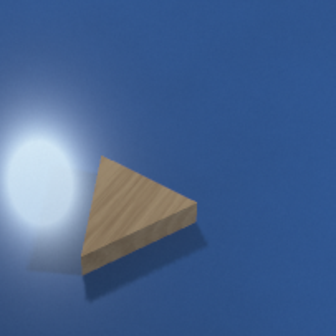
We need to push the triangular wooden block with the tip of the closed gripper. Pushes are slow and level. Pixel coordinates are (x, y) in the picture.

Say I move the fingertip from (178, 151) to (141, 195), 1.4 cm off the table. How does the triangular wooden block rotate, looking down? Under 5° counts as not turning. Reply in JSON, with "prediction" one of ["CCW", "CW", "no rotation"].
{"prediction": "no rotation"}
